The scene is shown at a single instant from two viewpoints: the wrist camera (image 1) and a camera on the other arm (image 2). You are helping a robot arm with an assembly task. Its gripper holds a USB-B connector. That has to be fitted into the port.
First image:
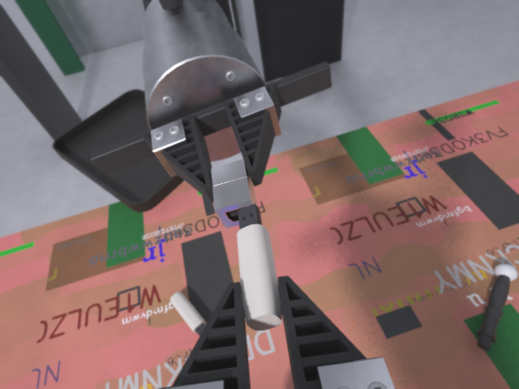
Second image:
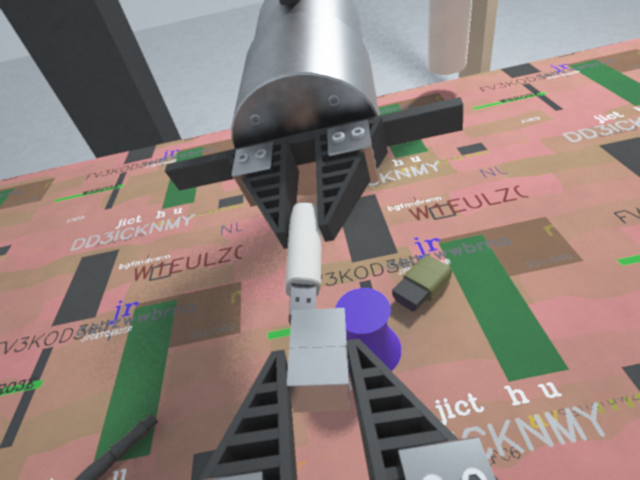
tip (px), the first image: (250, 211)
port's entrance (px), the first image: (237, 214)
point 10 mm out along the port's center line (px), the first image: (240, 234)
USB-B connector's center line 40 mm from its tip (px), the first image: (261, 299)
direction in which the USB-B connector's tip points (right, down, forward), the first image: [-0.11, -0.70, 0.71]
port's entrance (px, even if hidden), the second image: (319, 324)
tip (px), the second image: (301, 322)
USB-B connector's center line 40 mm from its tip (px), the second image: (305, 227)
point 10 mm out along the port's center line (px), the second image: (319, 298)
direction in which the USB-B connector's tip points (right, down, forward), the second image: [-0.01, 0.75, -0.66]
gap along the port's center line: 0.5 mm
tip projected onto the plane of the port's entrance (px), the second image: (301, 323)
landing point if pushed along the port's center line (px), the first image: (250, 210)
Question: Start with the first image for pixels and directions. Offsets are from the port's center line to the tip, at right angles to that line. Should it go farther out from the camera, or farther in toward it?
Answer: Farther out from the camera, 1.8 mm.
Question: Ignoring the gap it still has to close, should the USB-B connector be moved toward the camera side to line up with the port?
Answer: No
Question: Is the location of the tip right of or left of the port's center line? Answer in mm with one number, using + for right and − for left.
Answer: 5.4
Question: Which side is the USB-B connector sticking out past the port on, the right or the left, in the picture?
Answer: right
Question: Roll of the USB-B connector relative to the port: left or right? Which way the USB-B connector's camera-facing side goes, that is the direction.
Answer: left
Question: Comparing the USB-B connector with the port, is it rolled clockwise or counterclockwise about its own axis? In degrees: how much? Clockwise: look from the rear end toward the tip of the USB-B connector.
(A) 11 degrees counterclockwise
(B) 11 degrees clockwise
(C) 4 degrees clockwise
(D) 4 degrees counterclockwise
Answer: A
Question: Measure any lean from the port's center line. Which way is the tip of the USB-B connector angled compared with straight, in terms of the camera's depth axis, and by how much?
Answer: Away from the camera, 6°
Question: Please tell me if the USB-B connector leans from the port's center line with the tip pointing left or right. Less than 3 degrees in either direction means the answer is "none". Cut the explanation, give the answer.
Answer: none
